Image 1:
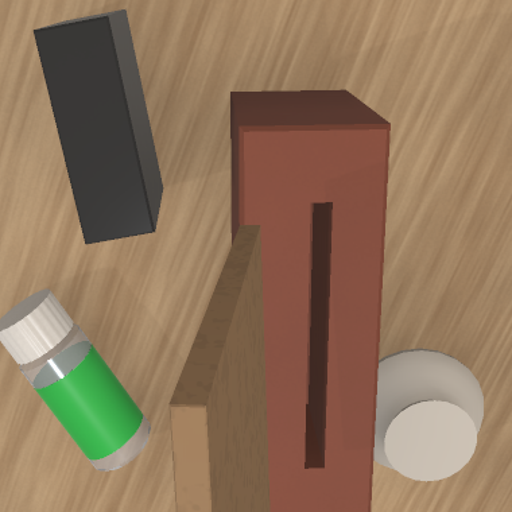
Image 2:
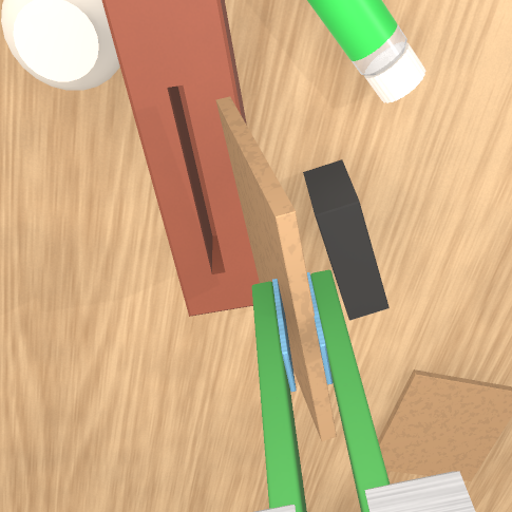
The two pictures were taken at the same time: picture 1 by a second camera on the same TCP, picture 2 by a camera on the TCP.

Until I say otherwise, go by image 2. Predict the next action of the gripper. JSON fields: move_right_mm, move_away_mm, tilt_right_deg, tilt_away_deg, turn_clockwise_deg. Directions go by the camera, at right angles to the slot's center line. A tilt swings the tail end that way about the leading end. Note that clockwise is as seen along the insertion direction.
{"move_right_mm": -15.2, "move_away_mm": 2.6, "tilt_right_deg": -9, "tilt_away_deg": -1, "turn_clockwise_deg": 2}
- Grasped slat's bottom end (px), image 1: (255, 377)
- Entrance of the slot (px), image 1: (317, 342)
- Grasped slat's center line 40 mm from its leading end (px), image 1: (233, 494)
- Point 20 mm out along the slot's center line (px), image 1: (332, 387)
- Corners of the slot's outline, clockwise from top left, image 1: (310, 202), (332, 202), (324, 468), (304, 468)
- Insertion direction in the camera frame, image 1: [0.00, -0.27, 0.96]
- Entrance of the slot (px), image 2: (198, 188)
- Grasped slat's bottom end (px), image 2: (246, 201)
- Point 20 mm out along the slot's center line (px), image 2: (197, 215)
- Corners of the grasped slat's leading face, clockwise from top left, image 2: (215, 99), (230, 96), (272, 284), (260, 288)
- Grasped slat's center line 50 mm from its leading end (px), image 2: (286, 289)
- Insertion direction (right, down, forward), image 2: [-0.12, -0.54, 0.83]
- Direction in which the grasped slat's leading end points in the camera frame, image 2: [-0.28, -0.54, 0.79]
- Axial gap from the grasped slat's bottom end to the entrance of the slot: 15 mm
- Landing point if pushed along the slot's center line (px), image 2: (245, 181)
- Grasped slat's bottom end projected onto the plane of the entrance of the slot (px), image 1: (251, 343)
